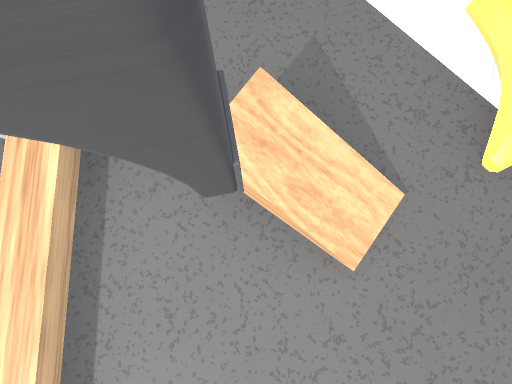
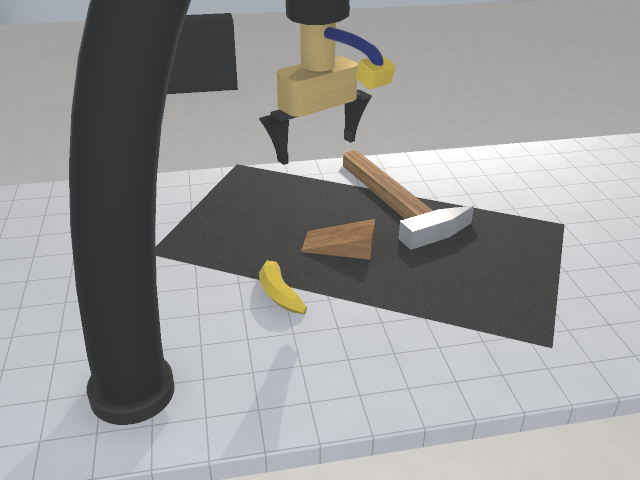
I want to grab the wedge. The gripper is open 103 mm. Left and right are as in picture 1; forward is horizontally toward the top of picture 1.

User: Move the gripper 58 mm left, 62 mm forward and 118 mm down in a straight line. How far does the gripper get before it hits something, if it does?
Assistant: About 139 mm
